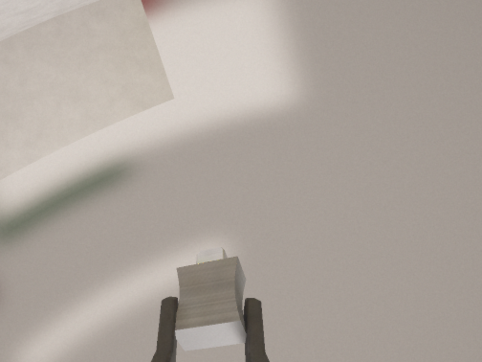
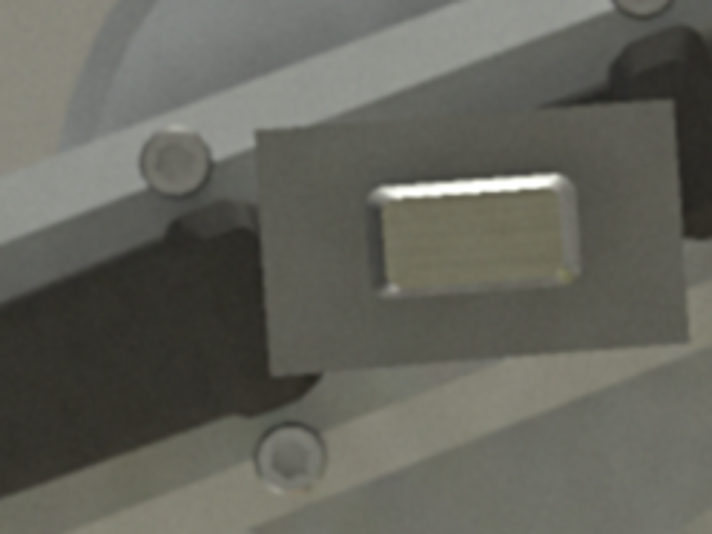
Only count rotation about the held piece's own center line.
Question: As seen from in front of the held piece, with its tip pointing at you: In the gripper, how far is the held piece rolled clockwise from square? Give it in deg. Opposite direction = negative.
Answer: 17
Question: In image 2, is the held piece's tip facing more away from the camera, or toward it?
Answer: toward
